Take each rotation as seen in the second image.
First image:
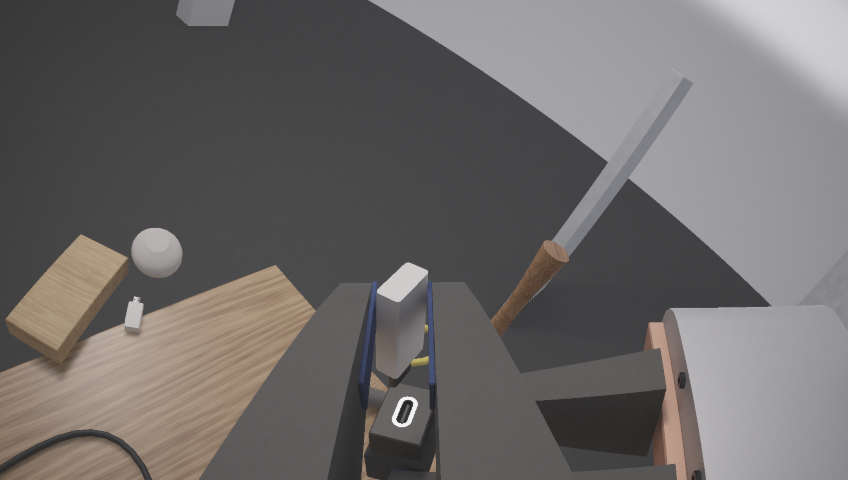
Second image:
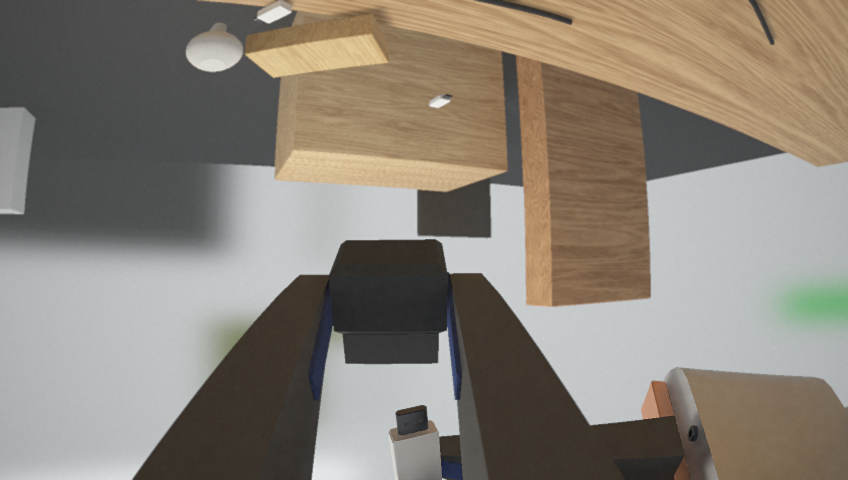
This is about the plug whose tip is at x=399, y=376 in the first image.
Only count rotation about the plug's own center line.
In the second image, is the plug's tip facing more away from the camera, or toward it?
Toward
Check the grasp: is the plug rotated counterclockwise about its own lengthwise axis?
Yes
